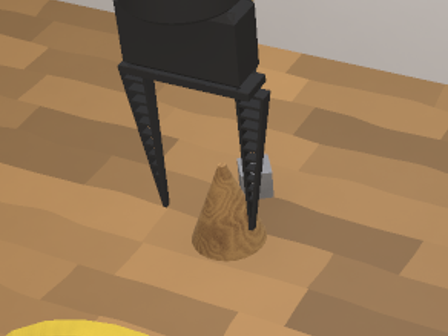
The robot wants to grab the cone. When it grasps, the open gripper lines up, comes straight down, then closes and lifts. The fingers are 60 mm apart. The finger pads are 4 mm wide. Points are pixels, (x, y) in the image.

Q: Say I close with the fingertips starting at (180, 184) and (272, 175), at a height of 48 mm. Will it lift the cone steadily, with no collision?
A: Yes
